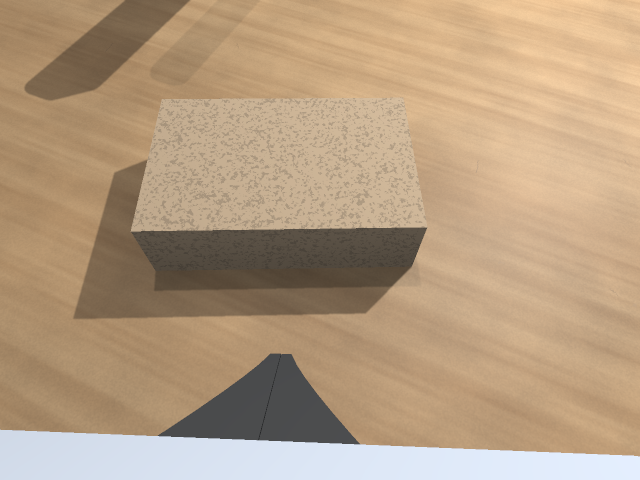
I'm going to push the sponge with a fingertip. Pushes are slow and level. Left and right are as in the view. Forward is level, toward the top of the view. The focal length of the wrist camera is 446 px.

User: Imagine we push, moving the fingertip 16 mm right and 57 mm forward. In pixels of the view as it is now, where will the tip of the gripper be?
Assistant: (325, 231)

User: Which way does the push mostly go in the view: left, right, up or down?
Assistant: up

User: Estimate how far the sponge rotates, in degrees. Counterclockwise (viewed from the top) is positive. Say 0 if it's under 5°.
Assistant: 12

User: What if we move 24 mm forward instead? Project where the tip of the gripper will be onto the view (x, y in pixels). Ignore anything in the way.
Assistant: (283, 306)
